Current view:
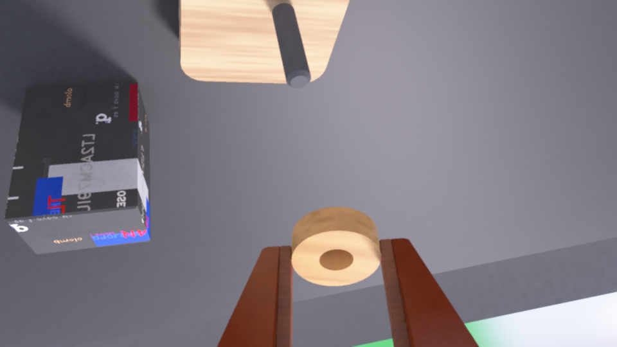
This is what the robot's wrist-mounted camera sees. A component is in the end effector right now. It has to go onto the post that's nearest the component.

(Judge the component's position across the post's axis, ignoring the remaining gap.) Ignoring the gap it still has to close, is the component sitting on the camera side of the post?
No

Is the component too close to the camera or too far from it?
Too far

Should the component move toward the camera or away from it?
toward

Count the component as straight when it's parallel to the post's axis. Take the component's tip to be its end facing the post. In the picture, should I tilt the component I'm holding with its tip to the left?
Yes

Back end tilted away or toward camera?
toward

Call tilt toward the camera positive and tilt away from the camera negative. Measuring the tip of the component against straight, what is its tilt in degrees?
-17°

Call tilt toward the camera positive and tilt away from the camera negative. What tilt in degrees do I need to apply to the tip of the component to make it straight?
+17°
